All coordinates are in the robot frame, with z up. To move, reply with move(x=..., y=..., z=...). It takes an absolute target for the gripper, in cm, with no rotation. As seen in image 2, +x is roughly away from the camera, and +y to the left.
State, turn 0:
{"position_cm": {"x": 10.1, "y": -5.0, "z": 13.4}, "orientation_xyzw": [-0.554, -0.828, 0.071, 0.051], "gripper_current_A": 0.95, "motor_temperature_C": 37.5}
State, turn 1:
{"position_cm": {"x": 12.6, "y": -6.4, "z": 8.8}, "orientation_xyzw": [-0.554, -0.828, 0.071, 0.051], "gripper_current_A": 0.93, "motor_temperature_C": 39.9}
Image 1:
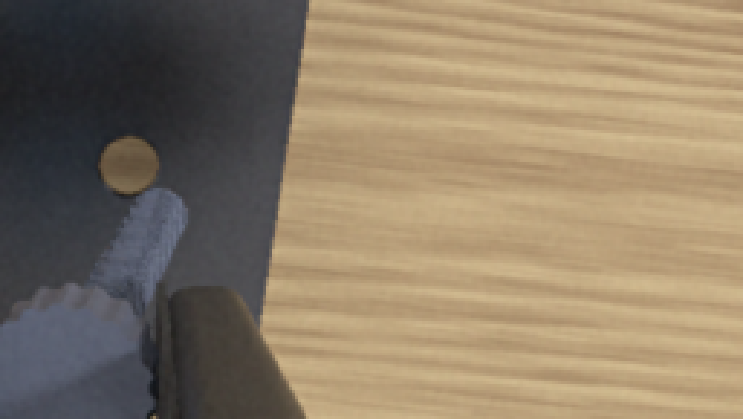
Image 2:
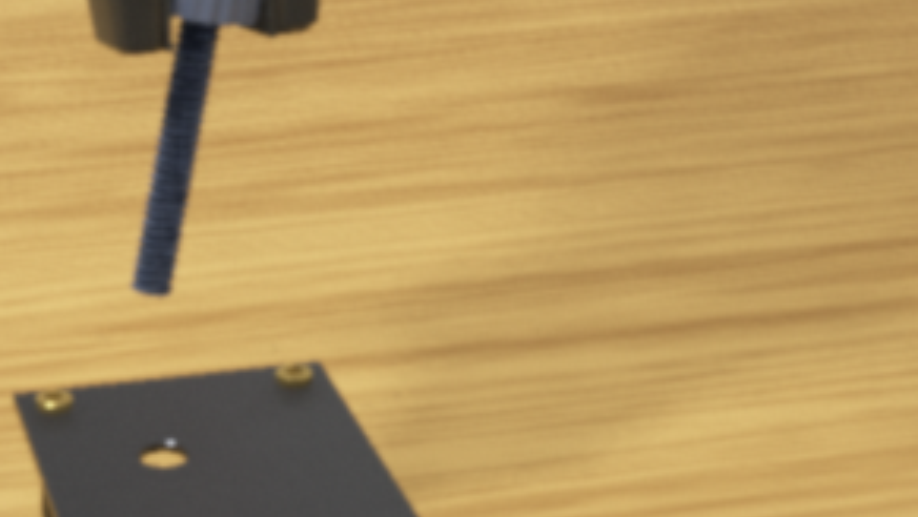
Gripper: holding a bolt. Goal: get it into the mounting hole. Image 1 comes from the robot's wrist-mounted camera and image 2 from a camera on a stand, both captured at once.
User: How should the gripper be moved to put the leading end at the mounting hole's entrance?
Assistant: move(x=12.8, y=-6.6, z=6.1)
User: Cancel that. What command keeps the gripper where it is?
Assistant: move(x=12.6, y=-6.4, z=8.8)
